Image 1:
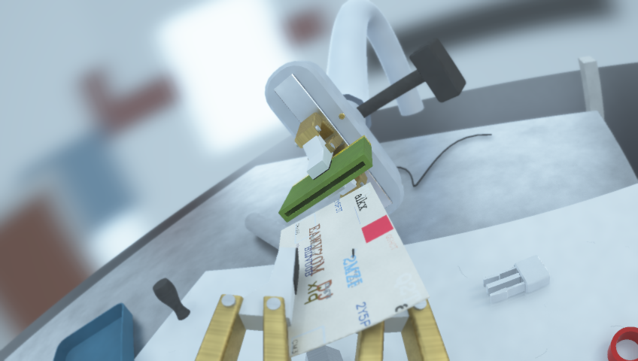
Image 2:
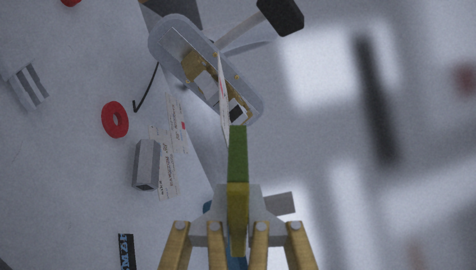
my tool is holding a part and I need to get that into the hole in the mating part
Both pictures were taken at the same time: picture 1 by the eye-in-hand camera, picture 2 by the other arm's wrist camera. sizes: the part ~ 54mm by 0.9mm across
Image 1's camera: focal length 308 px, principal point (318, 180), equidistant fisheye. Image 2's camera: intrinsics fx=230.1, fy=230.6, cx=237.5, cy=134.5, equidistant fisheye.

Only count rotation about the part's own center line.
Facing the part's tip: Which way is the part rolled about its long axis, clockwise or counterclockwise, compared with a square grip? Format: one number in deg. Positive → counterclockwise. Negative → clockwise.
-30
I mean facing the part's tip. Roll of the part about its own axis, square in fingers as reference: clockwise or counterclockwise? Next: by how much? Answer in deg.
clockwise, 30°
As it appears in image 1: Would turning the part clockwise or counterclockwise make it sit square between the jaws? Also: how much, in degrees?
clockwise, 30°
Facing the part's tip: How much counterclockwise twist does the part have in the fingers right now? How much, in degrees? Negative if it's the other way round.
-30
